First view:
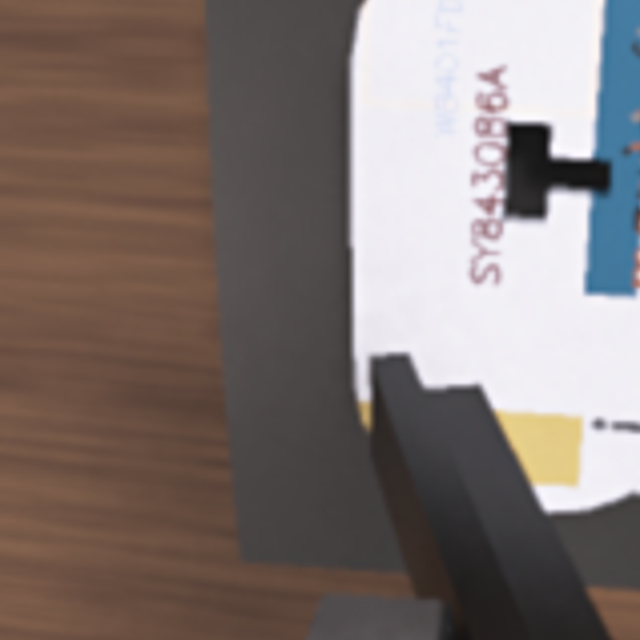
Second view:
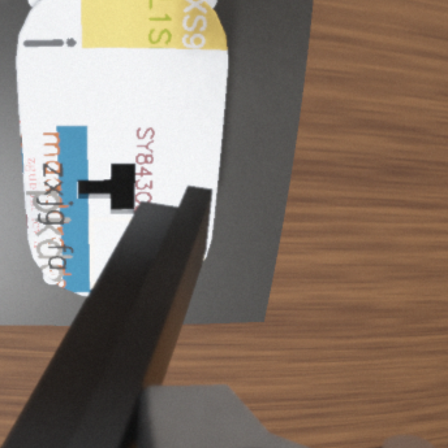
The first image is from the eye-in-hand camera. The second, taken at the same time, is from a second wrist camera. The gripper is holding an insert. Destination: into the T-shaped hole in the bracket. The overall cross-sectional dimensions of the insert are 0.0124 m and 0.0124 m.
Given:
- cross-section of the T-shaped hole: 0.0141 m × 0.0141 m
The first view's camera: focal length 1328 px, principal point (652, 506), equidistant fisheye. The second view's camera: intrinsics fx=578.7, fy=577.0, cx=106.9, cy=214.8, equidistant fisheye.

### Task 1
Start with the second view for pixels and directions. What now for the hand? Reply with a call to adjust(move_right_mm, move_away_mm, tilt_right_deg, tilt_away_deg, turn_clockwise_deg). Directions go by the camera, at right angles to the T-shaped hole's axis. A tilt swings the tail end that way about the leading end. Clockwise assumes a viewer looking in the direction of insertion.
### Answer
adjust(-13.2, 13.0, 19, 1, 0)
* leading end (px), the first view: (425, 402)
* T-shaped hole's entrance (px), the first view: (557, 175)
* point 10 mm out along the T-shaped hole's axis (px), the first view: (552, 199)
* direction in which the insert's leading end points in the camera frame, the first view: [-0.33, -0.50, 0.80]
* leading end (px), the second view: (175, 214)
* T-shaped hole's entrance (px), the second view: (106, 189)
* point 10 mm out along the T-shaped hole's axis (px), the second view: (107, 209)
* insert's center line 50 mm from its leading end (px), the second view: (73, 438)
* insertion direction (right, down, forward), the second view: [-0.01, -0.50, 0.87]
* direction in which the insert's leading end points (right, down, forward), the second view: [0.31, -0.49, 0.81]
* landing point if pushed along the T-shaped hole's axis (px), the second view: (155, 133)
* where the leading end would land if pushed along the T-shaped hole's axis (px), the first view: (467, 273)
